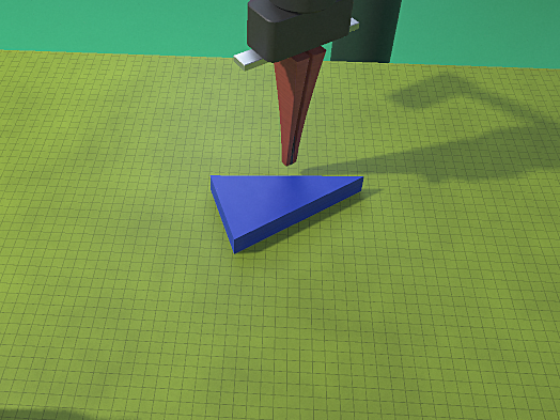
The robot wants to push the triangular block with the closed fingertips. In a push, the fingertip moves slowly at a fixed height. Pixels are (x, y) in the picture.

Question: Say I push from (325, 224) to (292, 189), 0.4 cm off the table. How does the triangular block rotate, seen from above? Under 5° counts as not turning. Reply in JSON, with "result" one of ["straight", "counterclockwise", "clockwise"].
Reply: {"result": "counterclockwise"}
